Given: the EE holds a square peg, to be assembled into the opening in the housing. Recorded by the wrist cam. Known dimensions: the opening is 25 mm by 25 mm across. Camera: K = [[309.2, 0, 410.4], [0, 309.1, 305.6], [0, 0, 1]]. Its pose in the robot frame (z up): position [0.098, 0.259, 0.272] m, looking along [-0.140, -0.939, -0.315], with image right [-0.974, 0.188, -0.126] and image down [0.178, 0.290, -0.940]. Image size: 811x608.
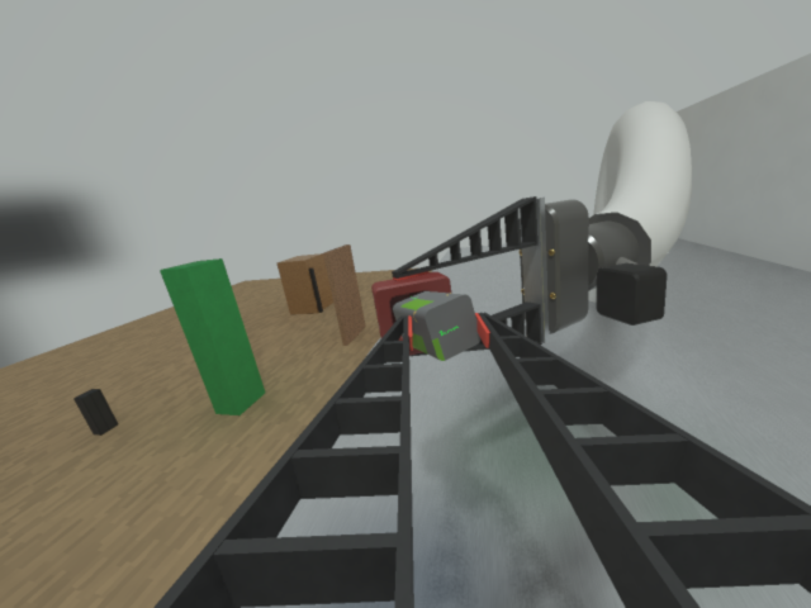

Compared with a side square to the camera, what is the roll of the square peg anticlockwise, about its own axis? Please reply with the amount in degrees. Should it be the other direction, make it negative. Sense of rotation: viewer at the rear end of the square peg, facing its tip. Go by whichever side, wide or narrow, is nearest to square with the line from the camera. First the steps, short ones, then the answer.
Across its tip, its midline runs from (410, 297) to (424, 337)
Square to the camera, that would run from (423, 296) to (411, 338)
So it's rolled about 36° anticlockwise
Answer: 36
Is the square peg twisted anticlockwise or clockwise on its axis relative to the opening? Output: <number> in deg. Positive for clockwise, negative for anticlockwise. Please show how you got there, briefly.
Across its tip, its midline runs from (410, 297) to (424, 337)
Matched to the opening, that would run from (413, 296) to (421, 338)
So it's rolled about 8° anticlockwise
Answer: -8
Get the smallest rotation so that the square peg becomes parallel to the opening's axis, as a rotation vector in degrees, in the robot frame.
[-6, 1, -15]
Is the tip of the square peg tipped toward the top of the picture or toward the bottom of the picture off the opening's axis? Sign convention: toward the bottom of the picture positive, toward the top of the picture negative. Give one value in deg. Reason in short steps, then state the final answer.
Tip at (417, 317)
30 mm back along its center line: (445, 325)
If it were straight, that would be at (430, 335)
The difference has a component of 8.9 px toward the top of the picture
At about 2.1 px/mm, that's 8.9 / 2.1 = 4.2 mm
Its rear end leans asin(4.2 / 30) = 8° that way, so its tip points toward the bottom of the picture
Answer: 8
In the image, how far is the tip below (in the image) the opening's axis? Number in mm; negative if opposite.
-1.9
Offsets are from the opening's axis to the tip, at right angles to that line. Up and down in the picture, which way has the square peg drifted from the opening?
Up
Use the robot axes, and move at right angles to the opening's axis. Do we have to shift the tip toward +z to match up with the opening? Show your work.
Move to the right ≈ 0.4 mm, along [-0.99, 0.01, -0.14]
Move toward the bottom of the picture ≈ 1.9 mm, along [0.14, 0.05, -0.99]
z: 0.4 × -0.14 + 1.9 × -0.99 = -1.9 mm
Answer: no
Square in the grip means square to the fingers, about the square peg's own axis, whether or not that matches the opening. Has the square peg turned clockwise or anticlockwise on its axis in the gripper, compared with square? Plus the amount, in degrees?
anticlockwise, 17 degrees
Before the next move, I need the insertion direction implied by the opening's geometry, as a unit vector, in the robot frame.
[0.00, -1.00, -0.06]
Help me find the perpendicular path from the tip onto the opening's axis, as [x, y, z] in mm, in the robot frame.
[-0.1, 0.1, -2.0]
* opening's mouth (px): (413, 314)
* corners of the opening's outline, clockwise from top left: (389, 298), (431, 290), (436, 330), (396, 338)
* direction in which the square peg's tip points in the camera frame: [-0.41, -0.08, 0.91]
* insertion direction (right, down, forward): [-0.18, -0.24, 0.95]
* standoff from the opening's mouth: 13.3 mm
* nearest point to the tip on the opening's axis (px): (418, 321)
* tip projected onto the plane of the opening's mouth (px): (413, 311)
